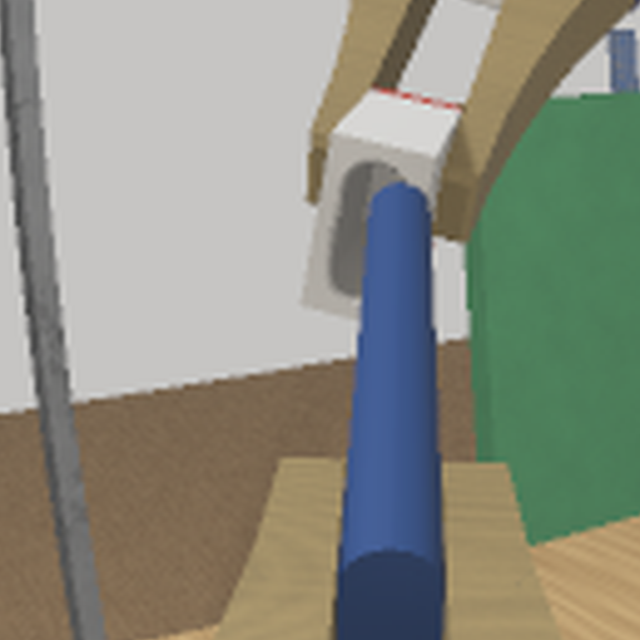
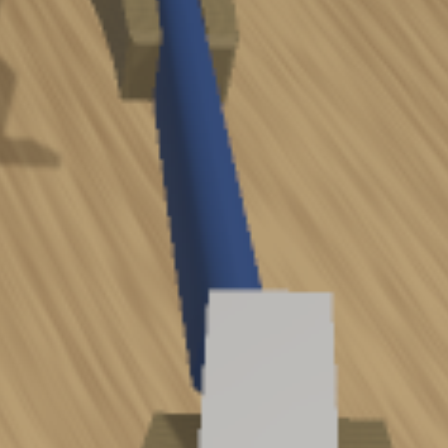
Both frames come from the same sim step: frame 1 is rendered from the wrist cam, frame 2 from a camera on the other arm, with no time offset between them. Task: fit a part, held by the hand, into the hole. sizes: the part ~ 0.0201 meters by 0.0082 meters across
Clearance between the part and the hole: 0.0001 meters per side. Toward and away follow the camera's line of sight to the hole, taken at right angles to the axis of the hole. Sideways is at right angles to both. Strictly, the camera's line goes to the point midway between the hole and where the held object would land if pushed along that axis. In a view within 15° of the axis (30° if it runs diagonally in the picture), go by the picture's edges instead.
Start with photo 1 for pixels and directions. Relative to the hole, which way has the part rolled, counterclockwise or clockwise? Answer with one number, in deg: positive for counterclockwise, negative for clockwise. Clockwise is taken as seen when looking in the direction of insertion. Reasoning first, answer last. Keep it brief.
Across its leading end, its midline runs from (368, 251) to (429, 252)
Matched to the hole, that would run from (369, 246) to (428, 257)
So it's rolled about 10° counterclockwise
Final answer: 10
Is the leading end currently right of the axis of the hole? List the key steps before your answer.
Leading end at (398, 251), hole at (365, 233)
Gap along the axis ≈ 1.1 mm
Pushed straight in, it lands at (400, 249)
Its miss has a component of 37.4 px right
Scale that way ≈ 7.33 px/mm
Offset = 37.4 / 7.33 = 5.1 mm
Final answer: yes
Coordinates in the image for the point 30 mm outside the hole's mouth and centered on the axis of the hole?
(311, 321)
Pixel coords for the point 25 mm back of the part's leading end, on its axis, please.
(396, 336)
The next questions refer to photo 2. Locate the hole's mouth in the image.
(267, 355)
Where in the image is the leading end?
(228, 352)
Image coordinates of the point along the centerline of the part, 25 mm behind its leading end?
(204, 217)
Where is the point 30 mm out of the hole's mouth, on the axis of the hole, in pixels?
(269, 191)
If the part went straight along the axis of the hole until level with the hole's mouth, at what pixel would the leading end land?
(228, 359)
